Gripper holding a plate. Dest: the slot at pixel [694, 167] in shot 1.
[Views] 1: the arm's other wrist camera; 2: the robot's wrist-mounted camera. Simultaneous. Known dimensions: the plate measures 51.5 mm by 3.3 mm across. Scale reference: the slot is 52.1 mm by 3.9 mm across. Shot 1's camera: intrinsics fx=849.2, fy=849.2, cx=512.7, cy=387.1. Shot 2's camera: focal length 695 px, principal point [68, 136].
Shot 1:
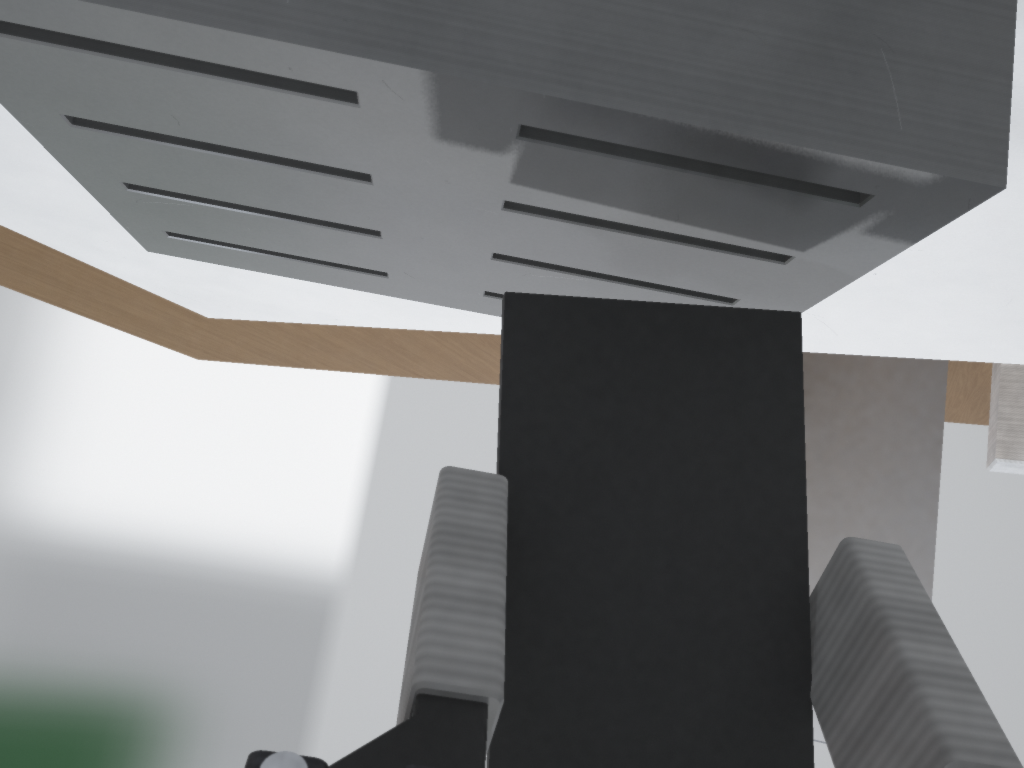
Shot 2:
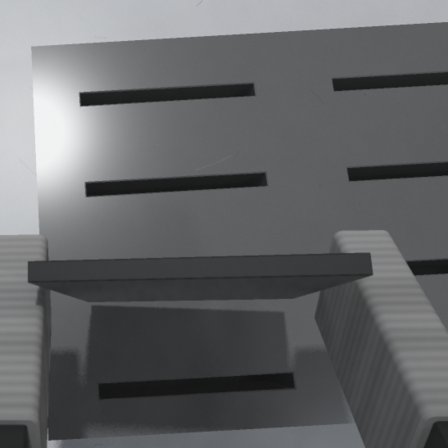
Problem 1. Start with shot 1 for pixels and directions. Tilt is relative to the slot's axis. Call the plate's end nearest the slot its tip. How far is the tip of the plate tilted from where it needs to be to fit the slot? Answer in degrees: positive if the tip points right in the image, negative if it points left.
-7°
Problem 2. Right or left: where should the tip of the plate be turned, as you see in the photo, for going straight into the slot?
right
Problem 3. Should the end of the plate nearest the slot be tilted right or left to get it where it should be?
right
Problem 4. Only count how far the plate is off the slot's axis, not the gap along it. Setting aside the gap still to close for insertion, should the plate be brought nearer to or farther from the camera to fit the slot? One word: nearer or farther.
nearer
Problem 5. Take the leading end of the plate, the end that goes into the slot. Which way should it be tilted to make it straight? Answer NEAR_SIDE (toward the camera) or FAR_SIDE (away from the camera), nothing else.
FAR_SIDE
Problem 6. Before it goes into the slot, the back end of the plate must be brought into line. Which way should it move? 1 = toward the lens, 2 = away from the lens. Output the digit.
1
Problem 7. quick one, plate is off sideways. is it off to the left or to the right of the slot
to the left
